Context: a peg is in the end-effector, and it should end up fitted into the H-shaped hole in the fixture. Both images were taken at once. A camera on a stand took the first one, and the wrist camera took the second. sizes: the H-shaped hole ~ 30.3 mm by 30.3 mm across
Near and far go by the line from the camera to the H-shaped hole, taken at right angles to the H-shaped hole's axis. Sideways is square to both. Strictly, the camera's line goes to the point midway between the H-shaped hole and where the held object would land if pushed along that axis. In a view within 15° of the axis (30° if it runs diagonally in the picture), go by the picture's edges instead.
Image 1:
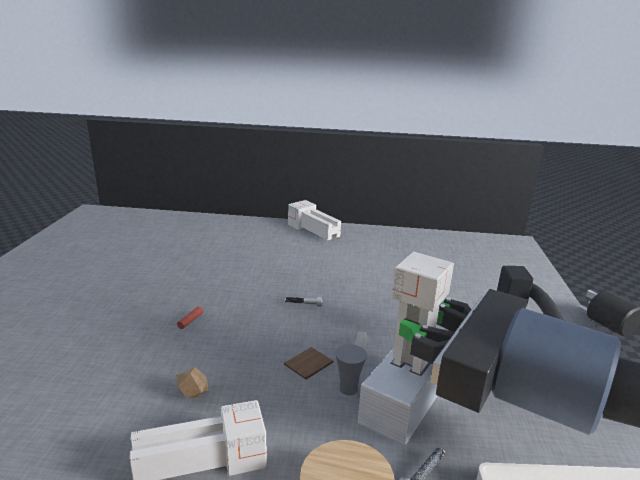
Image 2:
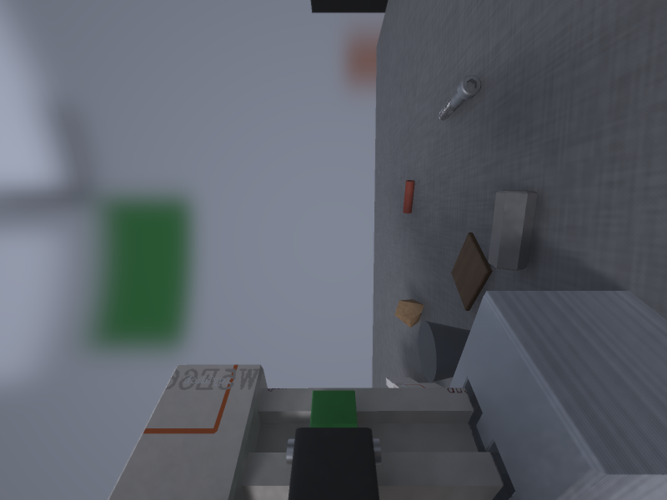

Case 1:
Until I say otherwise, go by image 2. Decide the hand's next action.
It's lined up and straight, so push it straight in.
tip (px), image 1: (411, 361)
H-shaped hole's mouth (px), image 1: (412, 361)
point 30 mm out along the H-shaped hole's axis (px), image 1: (416, 333)
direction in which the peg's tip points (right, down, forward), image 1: [-0.03, 0.91, 0.42]
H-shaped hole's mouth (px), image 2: (474, 449)
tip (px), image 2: (472, 450)
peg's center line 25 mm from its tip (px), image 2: (395, 450)
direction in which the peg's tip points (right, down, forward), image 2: [1.00, 0.00, -0.01]
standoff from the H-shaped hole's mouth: 0 mm
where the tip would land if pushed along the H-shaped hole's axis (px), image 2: (473, 450)
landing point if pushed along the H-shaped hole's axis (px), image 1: (411, 361)
